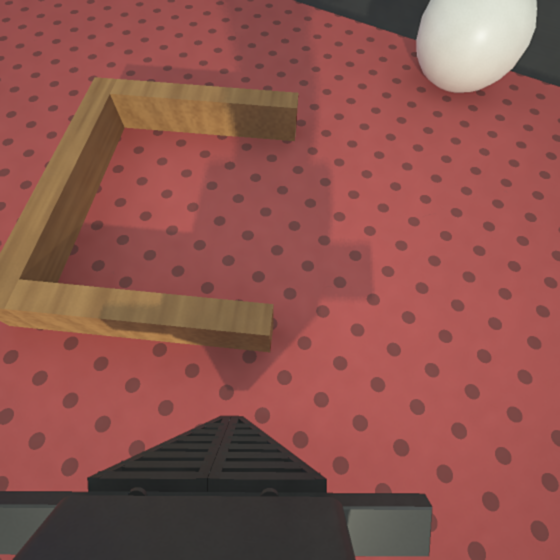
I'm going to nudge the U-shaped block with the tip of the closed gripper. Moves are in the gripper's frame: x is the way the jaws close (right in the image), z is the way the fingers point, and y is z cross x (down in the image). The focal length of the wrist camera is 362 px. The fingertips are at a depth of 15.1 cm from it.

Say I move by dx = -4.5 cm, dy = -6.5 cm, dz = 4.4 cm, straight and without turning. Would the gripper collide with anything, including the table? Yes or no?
Yes
